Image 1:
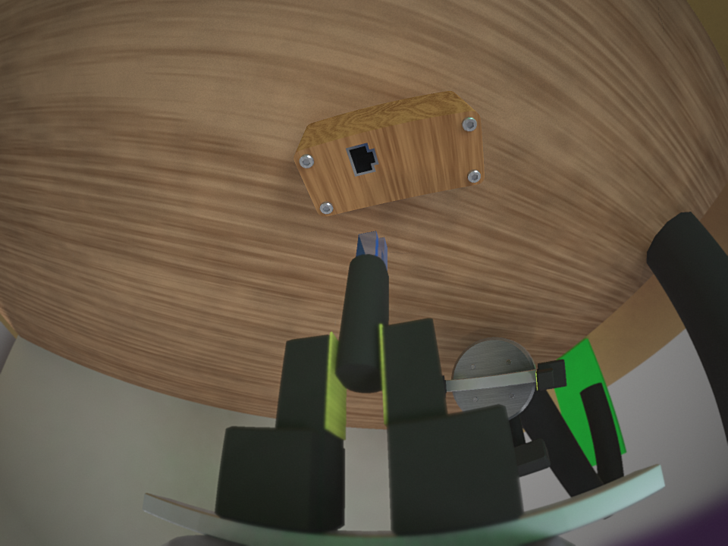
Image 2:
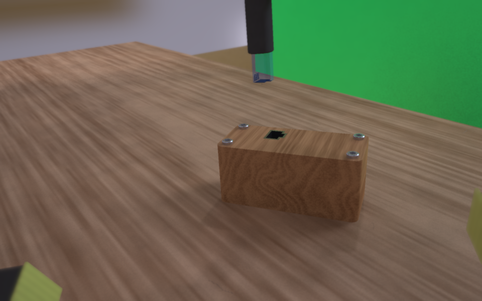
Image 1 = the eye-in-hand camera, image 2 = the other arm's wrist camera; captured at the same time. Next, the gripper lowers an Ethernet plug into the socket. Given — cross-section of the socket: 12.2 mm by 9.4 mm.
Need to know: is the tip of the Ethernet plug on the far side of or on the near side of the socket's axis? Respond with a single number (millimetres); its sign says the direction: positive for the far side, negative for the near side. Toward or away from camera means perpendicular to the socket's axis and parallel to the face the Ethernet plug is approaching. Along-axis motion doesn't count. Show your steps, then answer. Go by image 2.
Image 2: tip at [262, 80], socket at [274, 134]
Image 1: tip at [371, 244], socket at [361, 160]
Let g be the gap along the axis, d the offset away from image 2's camera, and s the offset to the right in image 2
s ≈ -6.0 mm
In image 2 it looks 29.0 mm out along the axis: 0.93 g + 0.37 d = 29.0
In image 1 it looks 30.9 mm out along the axis: 0.43 g - 0.75 d - 0.49 s = 30.9
Solving: g = 37.5 mm, d = -15.8 mm
Final answer: -15.8
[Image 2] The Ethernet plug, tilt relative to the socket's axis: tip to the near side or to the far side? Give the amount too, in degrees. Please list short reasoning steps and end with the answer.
If it were straight, the Ethernet plug would be seen about 76° from end-on
It's seen about 81° from end-on
Its rear end leans 81 - 76 = 5° to the far side, so its tip points to the near side
Final answer: 5° to the near side
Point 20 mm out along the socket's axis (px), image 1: [361, 182]
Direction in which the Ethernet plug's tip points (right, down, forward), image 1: [0.06, -0.68, 0.73]
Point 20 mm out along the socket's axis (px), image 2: [273, 103]
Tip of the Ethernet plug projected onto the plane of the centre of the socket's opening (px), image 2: [264, 145]
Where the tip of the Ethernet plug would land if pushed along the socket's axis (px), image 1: [368, 191]
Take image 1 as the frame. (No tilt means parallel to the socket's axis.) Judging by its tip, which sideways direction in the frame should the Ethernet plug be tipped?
Left
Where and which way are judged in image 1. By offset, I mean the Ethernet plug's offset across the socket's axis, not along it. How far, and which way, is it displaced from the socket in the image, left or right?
3.1 mm right
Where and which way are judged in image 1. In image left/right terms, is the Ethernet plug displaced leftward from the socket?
No
